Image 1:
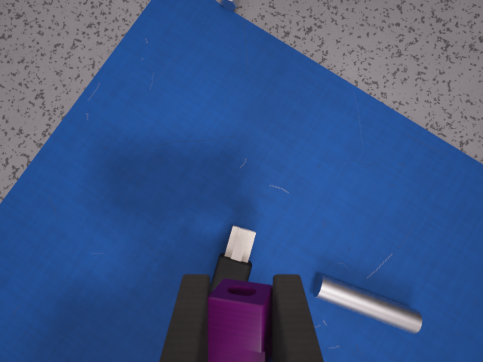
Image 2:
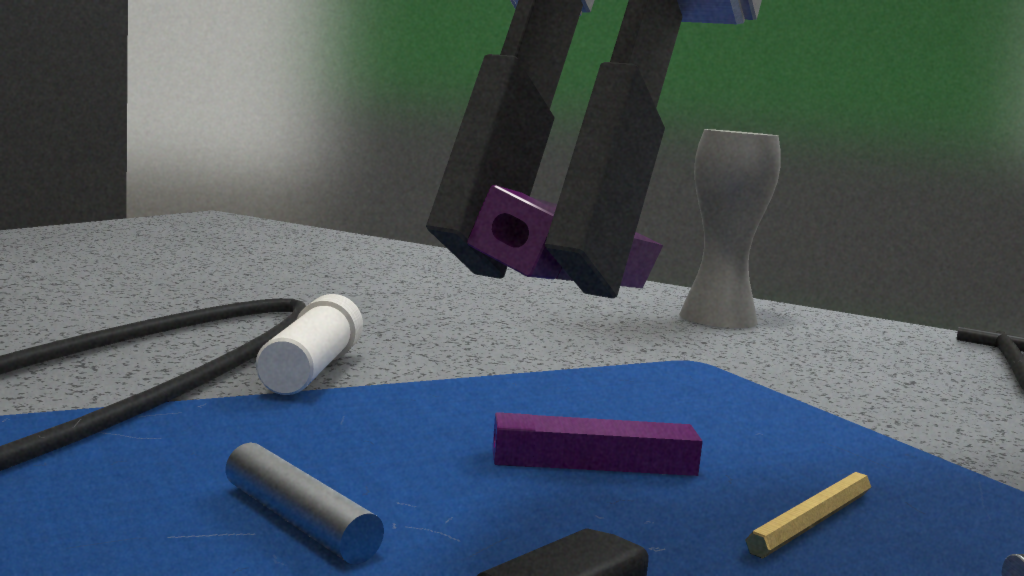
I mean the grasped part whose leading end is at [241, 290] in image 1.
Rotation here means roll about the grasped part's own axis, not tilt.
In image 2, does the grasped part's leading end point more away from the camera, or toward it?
toward
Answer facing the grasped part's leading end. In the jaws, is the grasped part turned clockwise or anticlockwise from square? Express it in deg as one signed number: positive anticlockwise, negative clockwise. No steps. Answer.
-16.9
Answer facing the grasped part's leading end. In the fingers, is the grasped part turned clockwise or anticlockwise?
clockwise
